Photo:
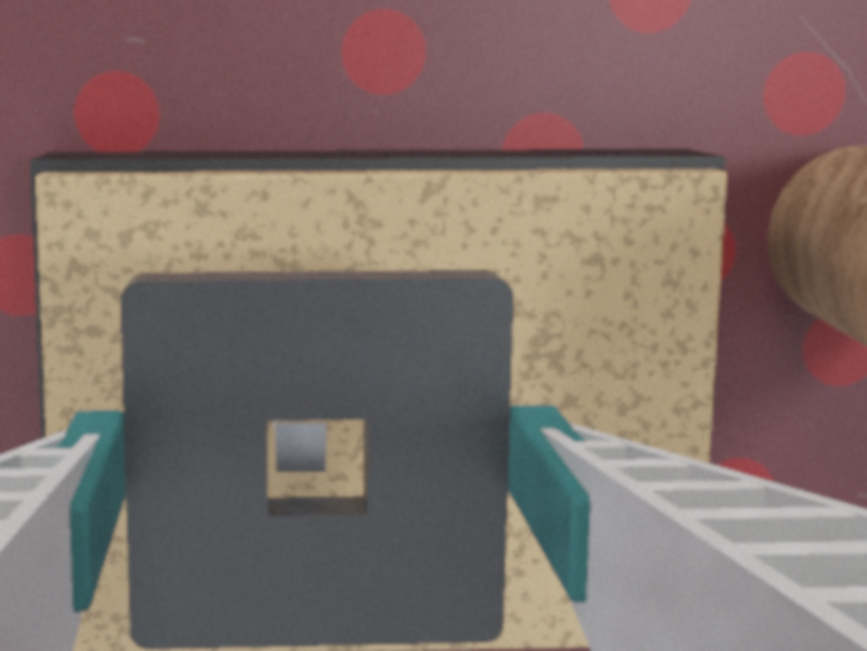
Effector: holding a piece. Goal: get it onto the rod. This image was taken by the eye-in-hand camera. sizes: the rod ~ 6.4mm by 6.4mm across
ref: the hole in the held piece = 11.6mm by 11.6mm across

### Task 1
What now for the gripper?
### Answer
It's lined up and straight, so guide it straight on.
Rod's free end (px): (301, 448)
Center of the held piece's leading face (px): (315, 451)
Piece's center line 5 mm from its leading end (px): (317, 467)
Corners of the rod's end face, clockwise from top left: (275, 424), (326, 423), (326, 471), (275, 472)
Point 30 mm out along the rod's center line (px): (312, 565)
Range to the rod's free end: 13.0 cm
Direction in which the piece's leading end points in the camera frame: [-0.03, -0.15, 0.99]
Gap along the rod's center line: 4.7 mm
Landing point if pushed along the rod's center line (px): (313, 436)
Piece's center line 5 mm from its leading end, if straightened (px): (317, 467)
